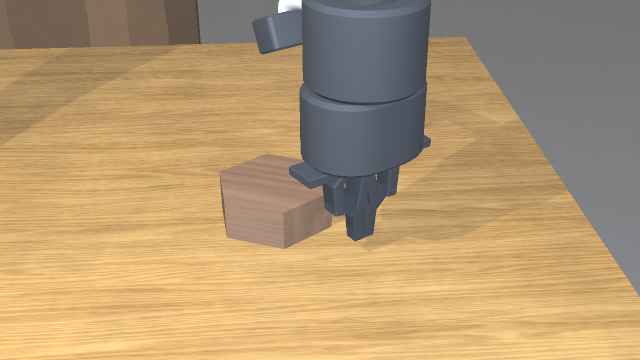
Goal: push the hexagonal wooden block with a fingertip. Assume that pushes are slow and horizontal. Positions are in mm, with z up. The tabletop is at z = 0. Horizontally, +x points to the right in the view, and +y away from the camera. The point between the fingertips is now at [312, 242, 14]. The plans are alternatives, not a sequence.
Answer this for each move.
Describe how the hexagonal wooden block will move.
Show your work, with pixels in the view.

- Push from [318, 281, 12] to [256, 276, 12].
Center of mass: [275, 198]
Path: [366, 206] to [274, 210]
Looking along the push, its line passes 12 mm left of the center of mass.
Pushing on the left turns it clockwise.
Answer: It slides, and turns clockwise by about 30° (seen from above).

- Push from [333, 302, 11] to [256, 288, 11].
Center of mass: [275, 198]
Path: [384, 191] to [276, 202]
The line of the push goes through the center of mass.
That leaves almost no lever to turn it.
Answer: It slides along with almost no turn.

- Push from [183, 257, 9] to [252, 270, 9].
Center of mass: [275, 198]
Path: [163, 230] to [268, 219]
Looking along the push, its line passes 17 mm right of the center of mass.
Pushing on the right turns it counterclockwise.
Answer: It slides, and turns counterclockwise by about 30° (seen from above).

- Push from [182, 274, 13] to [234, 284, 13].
Center of mass: [275, 198]
Path: [166, 210] to [243, 202]
The line of the push goes through the center of mass.
That leaves almost no lever to turn it.
Answer: It slides along with almost no turn.

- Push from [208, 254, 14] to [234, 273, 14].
Center of mass: [275, 198]
Path: [200, 226] to [243, 211]
The line of the push goes through the center of mass.
That leaves almost no lever to turn it.
Answer: It slides along with almost no turn.
